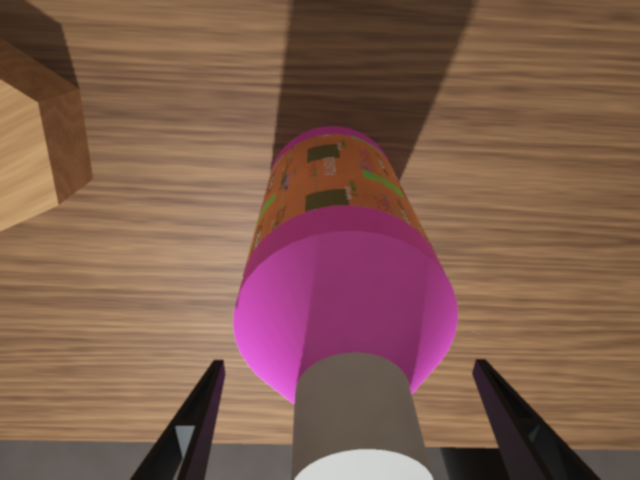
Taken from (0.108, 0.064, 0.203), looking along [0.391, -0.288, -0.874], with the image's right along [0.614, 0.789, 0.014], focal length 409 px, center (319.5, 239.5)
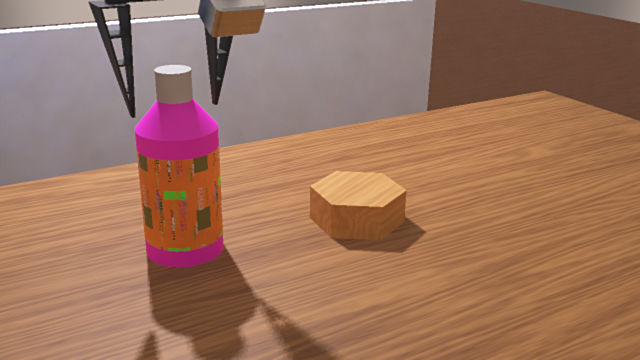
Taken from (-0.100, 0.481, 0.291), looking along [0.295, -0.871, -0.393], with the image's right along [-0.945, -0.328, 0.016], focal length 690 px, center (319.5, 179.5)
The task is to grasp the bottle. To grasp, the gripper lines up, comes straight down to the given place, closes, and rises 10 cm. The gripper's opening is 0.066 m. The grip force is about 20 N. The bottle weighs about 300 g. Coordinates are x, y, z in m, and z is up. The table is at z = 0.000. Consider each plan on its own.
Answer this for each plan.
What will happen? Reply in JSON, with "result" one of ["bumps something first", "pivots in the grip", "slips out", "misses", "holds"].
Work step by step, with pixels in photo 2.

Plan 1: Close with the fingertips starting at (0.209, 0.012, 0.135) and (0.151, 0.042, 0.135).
Open fingertips: (146, 90) and (192, 108)
Their height above the table: 0.135 m
Way in: clear.
The fingers overlap it by 0.023 m from their tips.
Width at the pads: 0.027 m
Once gripped, the pads press on it head-on.
Weight: about 300 g
Center of mass: (180, 179), 0.006 m horizontally from the middle of where it's gripped
The pads can hold that.
Answer: {"result": "holds"}

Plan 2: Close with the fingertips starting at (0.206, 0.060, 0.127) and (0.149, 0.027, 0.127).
Open fingertips: (116, 116) and (204, 113)
Their height above the table: 0.127 m
Way in: clear.
The fingers overlap it by 0.002 m from their tips.
They meet a corner or a slope.
That's too steep for friction to hold.
Answer: {"result": "slips out"}

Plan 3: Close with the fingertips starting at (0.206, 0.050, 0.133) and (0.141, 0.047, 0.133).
Open fingertips: (122, 105) and (201, 114)
Their height above the table: 0.133 m
Way in: clear.
Between the pads: nothing. They close 0.011 m to the side of it.
Answer: {"result": "misses"}

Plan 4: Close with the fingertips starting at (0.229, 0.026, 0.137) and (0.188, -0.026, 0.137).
Open fingertips: (115, 89) and (192, 78)
Their height above the table: 0.137 m
Way in: clear.
Between the pads: nothing. They close 0.021 m to the side of it.
Answer: {"result": "misses"}
